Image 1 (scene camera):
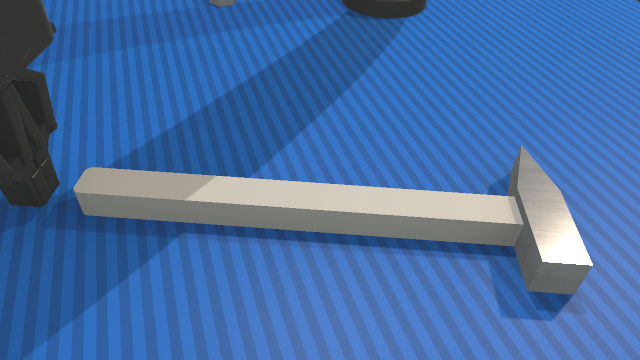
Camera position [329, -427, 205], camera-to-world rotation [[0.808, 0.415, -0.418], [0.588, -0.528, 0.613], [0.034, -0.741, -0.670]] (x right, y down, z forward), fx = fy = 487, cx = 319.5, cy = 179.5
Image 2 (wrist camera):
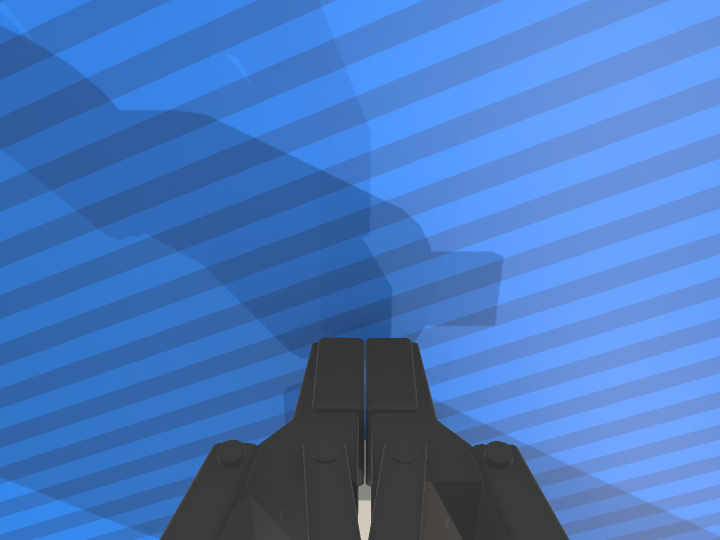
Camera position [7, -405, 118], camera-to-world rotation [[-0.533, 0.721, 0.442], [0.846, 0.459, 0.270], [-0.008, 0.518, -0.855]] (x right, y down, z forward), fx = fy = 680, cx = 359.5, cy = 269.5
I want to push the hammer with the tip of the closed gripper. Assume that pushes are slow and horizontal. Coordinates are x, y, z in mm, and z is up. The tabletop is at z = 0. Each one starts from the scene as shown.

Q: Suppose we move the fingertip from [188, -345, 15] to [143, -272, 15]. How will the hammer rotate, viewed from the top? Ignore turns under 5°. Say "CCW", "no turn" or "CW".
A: CW

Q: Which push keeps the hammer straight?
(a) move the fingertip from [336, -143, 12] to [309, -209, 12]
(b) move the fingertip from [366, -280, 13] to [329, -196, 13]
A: (a)

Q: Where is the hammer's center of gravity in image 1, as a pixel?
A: [501, 220]

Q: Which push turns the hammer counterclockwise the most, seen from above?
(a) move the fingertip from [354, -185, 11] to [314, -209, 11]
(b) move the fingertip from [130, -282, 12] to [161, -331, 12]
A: (b)

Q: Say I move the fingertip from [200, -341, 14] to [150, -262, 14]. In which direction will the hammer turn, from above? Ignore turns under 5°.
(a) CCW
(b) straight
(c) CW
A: c

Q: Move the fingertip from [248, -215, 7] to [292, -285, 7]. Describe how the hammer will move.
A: It slides, and turns counterclockwise by about 55° (seen from above).

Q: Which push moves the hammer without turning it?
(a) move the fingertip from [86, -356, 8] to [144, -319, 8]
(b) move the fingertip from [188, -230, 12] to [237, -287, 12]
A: (a)
